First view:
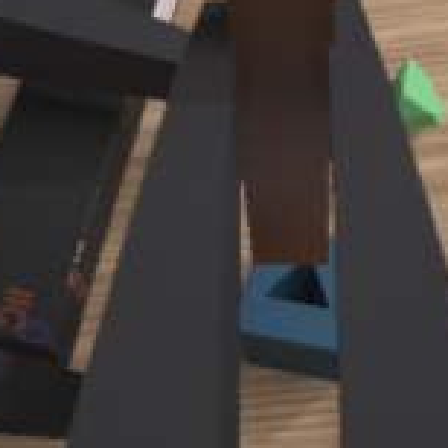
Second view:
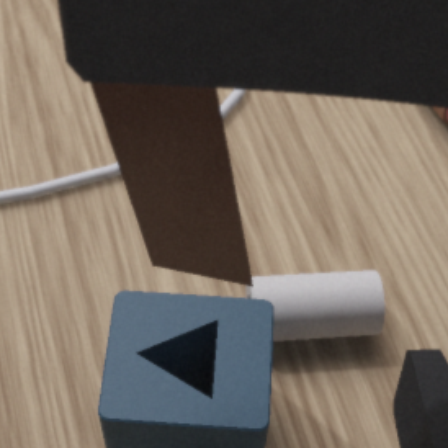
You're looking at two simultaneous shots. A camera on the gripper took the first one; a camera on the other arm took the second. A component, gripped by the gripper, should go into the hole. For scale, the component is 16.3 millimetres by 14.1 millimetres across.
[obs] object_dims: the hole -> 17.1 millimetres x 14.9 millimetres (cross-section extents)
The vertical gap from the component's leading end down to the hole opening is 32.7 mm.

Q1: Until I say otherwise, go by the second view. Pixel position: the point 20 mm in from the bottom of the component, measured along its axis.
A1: [191, 163]
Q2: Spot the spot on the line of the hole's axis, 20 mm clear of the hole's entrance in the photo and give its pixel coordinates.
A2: [188, 295]
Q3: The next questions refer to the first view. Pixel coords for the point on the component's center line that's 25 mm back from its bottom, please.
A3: [287, 177]
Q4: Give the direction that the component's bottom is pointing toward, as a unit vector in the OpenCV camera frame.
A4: [0.00, 0.72, 0.69]
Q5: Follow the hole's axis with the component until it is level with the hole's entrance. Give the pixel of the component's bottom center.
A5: [296, 297]
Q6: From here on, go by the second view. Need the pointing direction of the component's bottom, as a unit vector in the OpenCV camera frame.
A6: [0.16, 0.45, 0.88]
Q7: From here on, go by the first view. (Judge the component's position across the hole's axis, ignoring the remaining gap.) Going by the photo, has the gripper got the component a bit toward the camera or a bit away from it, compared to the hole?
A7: A bit toward the camera, 3.3 mm.
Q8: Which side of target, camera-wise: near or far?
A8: Near.
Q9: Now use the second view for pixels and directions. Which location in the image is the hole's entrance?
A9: [188, 356]
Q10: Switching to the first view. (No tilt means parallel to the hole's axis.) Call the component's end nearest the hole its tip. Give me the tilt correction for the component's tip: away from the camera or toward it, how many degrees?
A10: Away from the camera, 8.9°
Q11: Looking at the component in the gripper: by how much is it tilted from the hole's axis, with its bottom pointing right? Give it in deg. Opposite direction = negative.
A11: -2.7
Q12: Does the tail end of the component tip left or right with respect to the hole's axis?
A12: right
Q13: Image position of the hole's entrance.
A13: [301, 285]
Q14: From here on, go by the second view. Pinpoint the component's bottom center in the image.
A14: [212, 251]
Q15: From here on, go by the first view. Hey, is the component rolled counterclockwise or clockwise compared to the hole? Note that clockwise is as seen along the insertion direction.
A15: counterclockwise
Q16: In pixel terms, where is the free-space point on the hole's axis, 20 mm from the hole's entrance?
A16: [297, 254]
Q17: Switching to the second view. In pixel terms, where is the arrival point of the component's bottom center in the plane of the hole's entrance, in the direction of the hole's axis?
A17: [208, 359]
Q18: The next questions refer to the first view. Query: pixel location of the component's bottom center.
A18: [290, 246]
